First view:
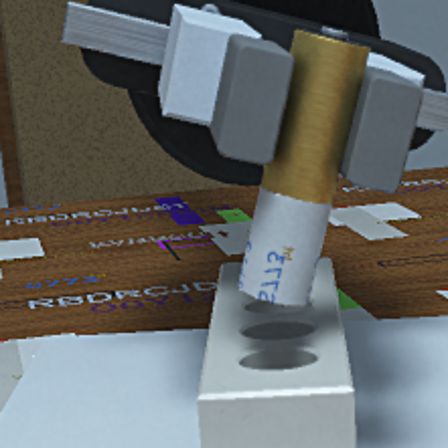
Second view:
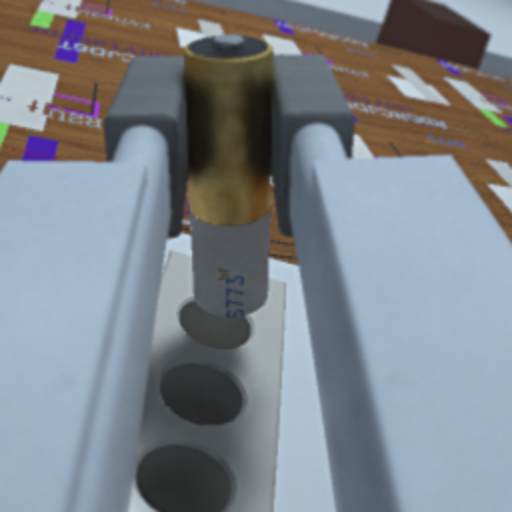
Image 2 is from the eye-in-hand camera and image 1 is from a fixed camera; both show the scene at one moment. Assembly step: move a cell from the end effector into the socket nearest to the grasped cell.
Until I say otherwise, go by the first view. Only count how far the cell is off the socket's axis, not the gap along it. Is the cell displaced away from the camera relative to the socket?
Yes
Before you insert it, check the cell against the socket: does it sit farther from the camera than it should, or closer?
Farther
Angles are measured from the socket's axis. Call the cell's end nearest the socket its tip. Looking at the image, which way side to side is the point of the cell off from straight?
Left
